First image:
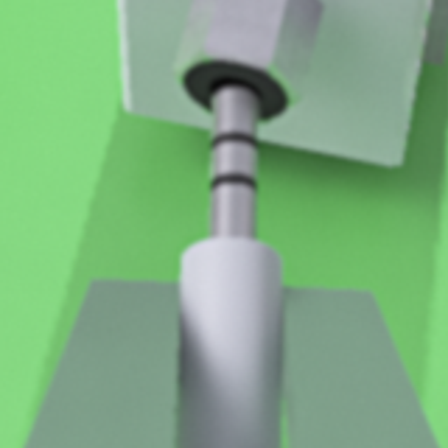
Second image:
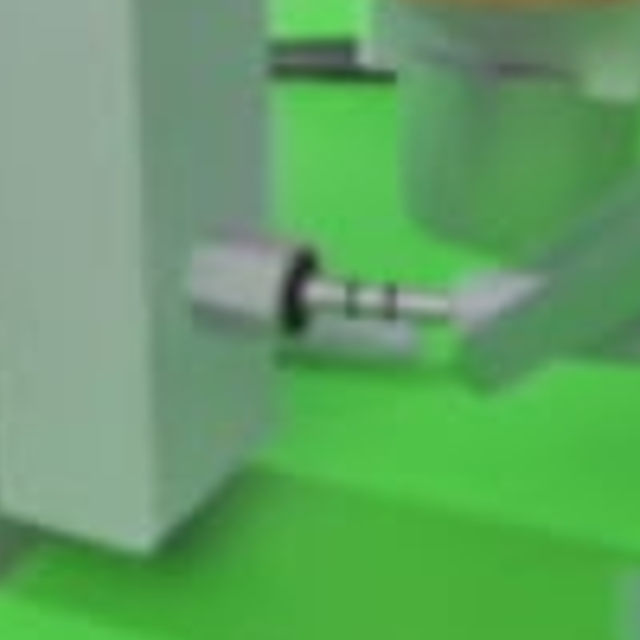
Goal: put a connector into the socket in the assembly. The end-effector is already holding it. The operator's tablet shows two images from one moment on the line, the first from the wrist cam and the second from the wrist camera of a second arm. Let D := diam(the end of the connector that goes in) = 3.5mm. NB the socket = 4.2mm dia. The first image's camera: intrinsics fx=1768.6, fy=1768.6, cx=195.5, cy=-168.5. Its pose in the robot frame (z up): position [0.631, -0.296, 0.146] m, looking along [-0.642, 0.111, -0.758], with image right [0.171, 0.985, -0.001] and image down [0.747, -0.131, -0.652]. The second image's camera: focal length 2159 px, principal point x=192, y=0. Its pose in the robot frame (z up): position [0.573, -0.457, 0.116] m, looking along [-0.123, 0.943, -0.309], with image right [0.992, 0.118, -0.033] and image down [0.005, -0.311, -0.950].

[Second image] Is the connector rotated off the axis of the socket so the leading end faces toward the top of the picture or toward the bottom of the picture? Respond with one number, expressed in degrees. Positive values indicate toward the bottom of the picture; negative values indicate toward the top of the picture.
6
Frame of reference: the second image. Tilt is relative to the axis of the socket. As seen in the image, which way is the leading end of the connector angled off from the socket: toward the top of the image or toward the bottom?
bottom
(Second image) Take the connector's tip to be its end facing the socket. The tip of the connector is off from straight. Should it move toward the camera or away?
away
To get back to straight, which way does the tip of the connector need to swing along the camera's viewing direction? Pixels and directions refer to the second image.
Away from the camera
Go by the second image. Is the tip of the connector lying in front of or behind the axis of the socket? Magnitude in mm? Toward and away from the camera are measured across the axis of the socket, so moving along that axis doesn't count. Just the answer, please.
behind, 0.1 mm
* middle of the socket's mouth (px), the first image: x=235, y=91
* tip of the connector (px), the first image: x=235, y=96
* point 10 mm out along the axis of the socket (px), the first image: x=205, y=205
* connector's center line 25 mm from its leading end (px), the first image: x=229, y=411
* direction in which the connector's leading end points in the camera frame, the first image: [0.03, -0.75, 0.67]
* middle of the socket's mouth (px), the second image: x=300, y=293
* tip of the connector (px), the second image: x=304, y=294
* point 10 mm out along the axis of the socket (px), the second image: x=401, y=315
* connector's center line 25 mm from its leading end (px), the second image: x=583, y=321
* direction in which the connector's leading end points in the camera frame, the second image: [-0.95, -0.05, 0.32]
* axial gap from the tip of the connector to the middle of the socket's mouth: 0.4 mm
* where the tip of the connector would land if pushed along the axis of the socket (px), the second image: x=300, y=293
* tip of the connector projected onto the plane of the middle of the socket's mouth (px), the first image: x=236, y=91
